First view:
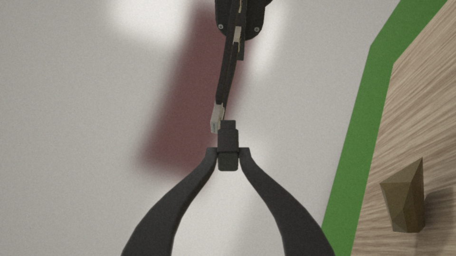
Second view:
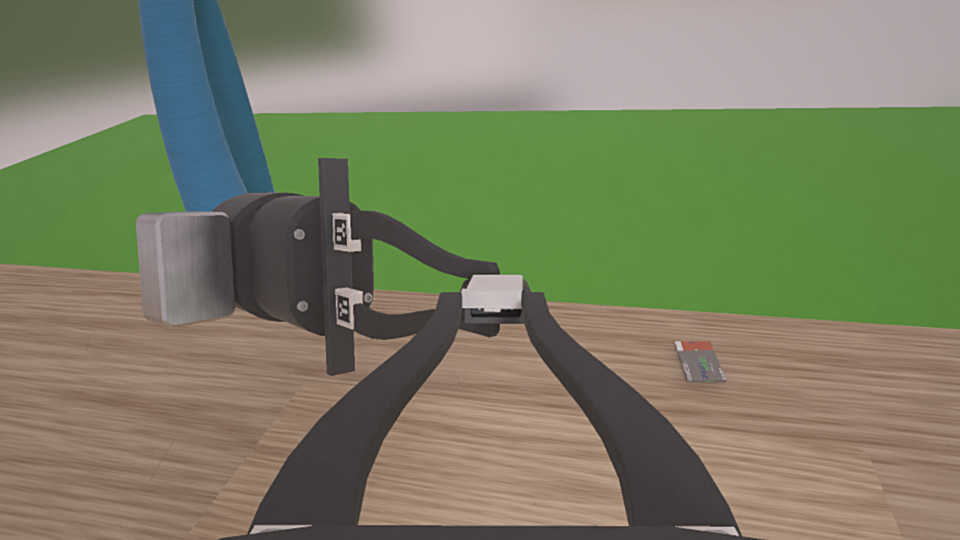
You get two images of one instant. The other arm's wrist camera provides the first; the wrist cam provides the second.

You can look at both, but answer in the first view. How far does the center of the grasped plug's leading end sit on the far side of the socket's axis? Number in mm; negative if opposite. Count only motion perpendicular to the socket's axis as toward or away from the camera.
+0.9

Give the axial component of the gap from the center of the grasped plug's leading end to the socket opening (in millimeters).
1.4 mm

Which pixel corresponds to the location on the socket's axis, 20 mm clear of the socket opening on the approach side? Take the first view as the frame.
[228, 105]

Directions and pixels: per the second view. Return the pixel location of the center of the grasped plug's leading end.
[497, 281]

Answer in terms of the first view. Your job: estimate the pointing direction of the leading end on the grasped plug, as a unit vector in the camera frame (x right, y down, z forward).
[-0.18, 0.86, -0.48]

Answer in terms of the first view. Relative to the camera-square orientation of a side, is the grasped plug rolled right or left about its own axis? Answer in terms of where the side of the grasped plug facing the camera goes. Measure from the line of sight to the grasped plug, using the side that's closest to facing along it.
Left

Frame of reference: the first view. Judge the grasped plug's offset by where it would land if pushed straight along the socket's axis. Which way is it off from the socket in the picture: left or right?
Left

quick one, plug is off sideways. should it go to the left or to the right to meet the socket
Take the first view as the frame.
to the right

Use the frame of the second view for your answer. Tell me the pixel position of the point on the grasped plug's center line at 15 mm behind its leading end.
[491, 299]

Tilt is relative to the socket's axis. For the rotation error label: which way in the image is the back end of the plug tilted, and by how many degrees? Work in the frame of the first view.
Right, 10°

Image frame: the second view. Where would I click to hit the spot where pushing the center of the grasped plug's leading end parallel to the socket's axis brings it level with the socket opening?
[497, 281]

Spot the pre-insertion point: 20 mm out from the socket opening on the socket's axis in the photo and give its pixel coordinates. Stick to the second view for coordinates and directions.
[496, 323]

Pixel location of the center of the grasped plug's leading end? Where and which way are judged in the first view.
[214, 128]

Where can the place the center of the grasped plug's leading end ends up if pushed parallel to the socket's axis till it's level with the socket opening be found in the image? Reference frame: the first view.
[214, 129]

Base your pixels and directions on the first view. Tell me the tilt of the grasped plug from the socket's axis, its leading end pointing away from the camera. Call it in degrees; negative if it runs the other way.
+8

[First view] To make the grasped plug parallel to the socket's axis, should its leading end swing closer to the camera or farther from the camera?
Closer

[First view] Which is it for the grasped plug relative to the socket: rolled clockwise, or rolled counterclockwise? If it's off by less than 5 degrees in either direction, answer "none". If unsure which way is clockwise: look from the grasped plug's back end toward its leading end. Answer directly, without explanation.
none

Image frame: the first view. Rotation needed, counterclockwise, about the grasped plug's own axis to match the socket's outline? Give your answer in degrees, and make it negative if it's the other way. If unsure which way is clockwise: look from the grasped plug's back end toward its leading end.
-1

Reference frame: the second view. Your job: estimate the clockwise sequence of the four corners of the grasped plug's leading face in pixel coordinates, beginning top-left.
[472, 274], [522, 274], [522, 289], [473, 288]

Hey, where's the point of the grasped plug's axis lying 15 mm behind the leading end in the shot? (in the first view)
[218, 108]

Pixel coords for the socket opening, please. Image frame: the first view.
[228, 129]

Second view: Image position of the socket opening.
[495, 309]

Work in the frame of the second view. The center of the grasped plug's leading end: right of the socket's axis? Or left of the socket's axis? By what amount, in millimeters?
Right, 0.6 mm

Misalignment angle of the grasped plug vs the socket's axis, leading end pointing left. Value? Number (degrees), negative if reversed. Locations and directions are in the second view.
-7

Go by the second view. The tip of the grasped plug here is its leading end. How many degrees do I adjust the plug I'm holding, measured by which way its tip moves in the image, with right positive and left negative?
-7°
